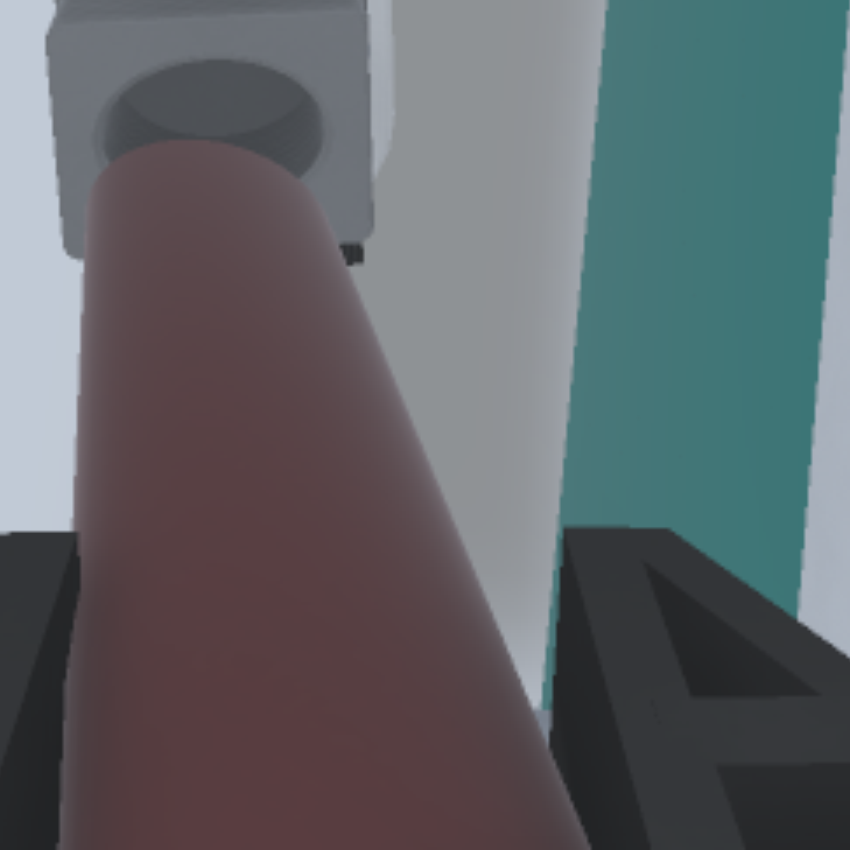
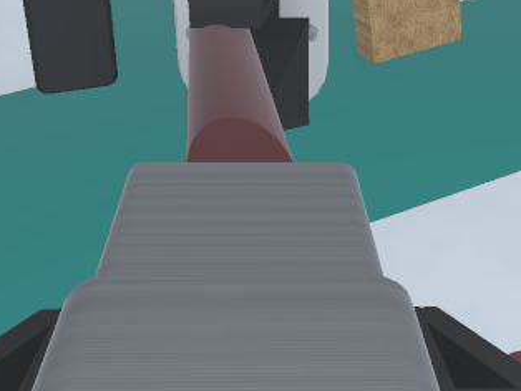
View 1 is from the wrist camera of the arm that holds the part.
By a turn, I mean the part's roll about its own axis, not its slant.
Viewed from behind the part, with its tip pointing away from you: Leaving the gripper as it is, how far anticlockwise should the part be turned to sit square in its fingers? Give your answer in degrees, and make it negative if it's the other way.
22
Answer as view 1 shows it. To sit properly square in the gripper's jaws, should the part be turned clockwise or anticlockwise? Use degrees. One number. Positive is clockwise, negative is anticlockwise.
-22
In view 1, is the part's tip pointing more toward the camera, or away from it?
away
